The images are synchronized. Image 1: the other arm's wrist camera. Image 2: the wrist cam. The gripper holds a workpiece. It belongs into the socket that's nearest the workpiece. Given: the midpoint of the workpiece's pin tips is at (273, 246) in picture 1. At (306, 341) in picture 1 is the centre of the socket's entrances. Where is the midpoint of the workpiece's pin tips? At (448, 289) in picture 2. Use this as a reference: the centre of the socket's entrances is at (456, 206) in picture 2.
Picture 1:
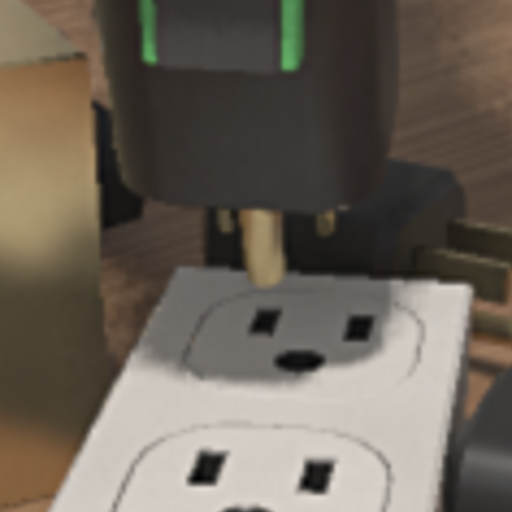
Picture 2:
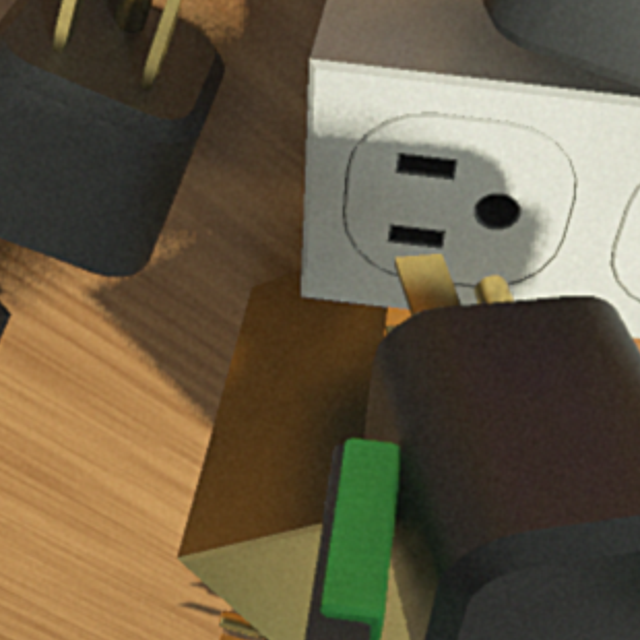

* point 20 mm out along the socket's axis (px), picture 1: (306, 197)
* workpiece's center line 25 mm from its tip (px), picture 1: (258, 84)
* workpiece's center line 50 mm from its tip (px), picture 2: (576, 626)
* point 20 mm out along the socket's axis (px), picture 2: (451, 301)
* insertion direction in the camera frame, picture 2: [0.11, -0.69, 0.72]
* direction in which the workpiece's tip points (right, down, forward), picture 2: [-0.20, -0.70, 0.69]
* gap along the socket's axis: 13 mm
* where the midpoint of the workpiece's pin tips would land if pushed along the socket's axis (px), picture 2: (451, 229)
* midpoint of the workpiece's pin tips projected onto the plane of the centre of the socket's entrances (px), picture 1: (274, 338)

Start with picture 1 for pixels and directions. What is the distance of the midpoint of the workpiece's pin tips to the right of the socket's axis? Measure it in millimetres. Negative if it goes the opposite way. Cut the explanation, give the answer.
-4

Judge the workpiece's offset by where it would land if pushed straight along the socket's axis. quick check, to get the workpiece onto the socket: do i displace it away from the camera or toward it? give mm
toward the camera, 1 mm

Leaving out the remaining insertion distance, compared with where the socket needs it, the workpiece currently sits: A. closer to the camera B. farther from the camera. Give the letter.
B

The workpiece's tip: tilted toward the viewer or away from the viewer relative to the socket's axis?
away

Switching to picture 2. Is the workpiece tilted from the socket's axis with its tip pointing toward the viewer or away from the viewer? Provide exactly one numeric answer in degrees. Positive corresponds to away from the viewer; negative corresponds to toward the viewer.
-2

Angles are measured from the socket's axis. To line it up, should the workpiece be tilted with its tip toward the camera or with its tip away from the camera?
Tilt it 2° with its tip away from the camera.

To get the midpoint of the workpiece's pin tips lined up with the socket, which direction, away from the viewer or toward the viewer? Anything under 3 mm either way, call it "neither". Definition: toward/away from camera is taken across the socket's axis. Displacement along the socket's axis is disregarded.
toward

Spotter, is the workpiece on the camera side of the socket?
No
